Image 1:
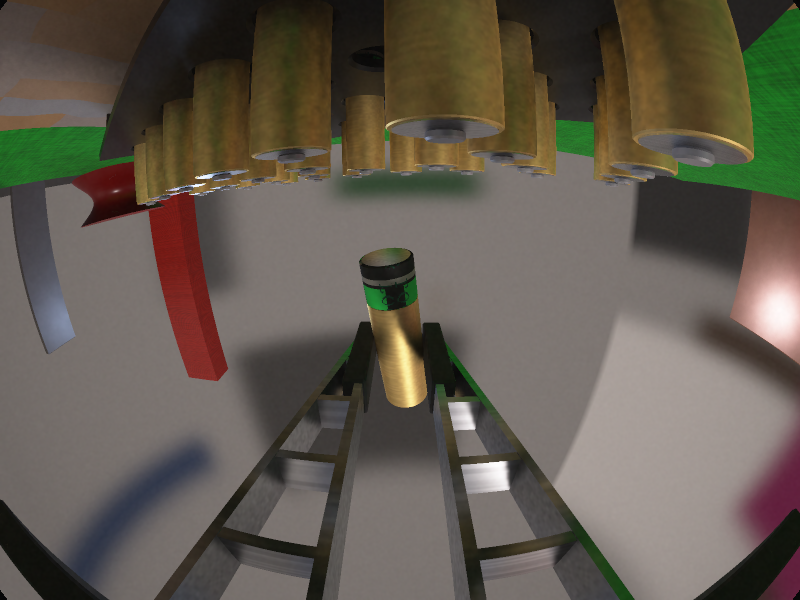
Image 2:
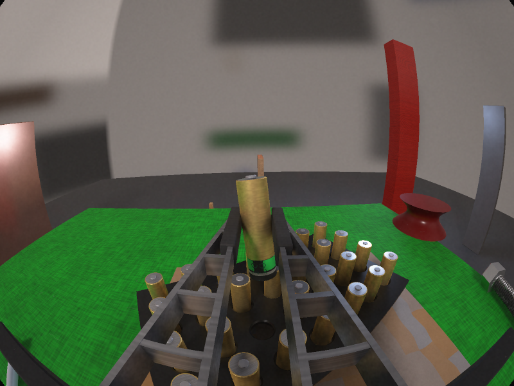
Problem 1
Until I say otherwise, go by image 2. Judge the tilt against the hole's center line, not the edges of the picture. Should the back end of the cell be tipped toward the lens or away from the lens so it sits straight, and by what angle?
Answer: Toward the lens, 8°
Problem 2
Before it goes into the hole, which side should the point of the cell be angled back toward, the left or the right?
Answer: It should be angled back toward the left.
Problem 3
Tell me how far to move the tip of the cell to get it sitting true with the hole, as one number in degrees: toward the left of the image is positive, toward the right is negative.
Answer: 6°
